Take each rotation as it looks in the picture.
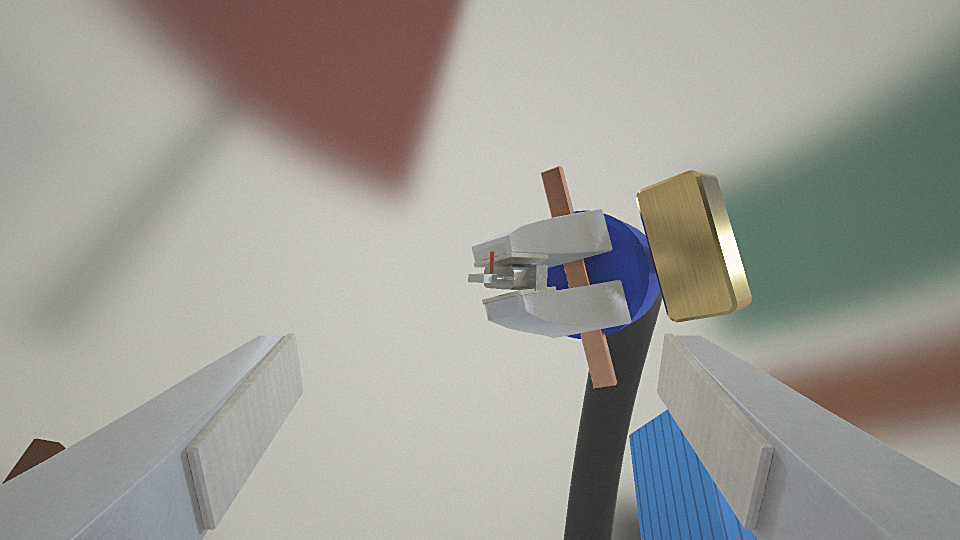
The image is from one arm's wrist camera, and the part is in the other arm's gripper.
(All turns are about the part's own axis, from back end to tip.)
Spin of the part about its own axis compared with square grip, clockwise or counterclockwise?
clockwise
